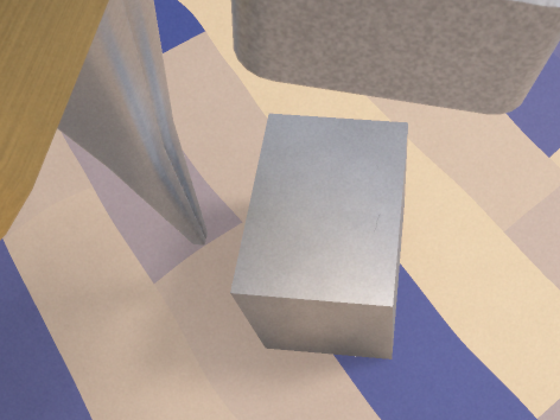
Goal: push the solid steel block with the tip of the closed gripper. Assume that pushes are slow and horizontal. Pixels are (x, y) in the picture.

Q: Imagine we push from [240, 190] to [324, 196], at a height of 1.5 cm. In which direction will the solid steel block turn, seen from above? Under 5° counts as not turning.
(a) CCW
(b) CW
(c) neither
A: b
